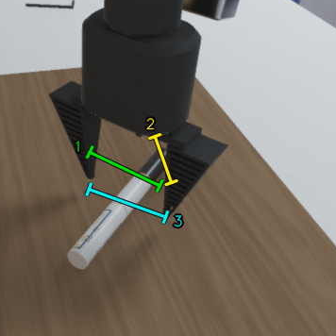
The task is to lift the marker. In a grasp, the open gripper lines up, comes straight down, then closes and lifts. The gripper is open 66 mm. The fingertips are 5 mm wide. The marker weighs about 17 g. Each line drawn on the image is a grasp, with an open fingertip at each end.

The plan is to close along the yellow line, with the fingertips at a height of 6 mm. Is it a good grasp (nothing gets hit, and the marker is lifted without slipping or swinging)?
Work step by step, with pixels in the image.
Open fingertips: (154, 136) and (171, 182)
Way in: clear.
The fingers overlap it by 10 mm from their tips.
They only catch its edge, so the first finger pushes it aside.
Answer: No
